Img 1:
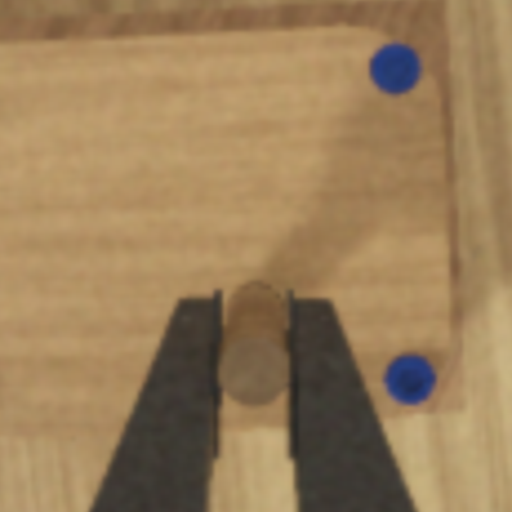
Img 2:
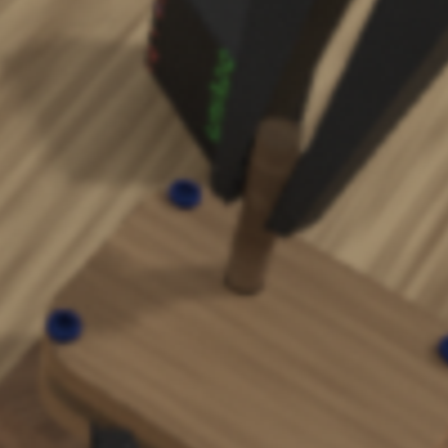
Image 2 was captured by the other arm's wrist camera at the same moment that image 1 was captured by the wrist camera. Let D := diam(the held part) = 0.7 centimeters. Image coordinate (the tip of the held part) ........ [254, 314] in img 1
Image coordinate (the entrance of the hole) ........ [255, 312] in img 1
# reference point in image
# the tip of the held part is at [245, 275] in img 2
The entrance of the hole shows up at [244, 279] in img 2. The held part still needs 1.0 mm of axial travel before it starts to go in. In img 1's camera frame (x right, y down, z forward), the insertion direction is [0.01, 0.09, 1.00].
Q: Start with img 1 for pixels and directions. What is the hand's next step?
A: It's lined up and straight, so slide it straight in.
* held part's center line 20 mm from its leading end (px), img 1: [254, 344]
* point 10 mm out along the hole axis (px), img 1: [255, 326]
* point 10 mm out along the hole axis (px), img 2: [253, 241]
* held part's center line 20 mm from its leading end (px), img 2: [264, 198]
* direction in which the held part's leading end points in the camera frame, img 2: [-0.04, 0.72, 0.69]
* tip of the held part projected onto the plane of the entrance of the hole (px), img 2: [244, 279]
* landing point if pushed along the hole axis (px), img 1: [254, 312]
